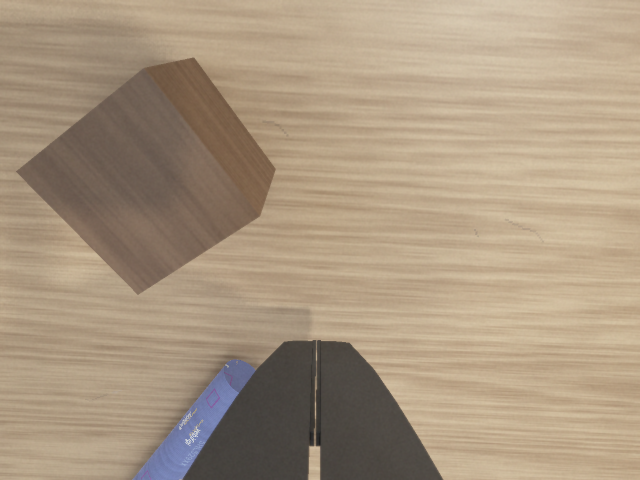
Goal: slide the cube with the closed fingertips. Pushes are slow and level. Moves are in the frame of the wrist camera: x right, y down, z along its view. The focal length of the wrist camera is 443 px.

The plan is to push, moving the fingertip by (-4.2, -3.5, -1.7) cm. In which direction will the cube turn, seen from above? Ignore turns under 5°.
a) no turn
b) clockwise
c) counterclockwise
b

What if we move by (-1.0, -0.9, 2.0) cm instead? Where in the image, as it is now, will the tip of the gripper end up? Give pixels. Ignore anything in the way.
(288, 305)

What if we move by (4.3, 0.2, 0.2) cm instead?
(459, 352)
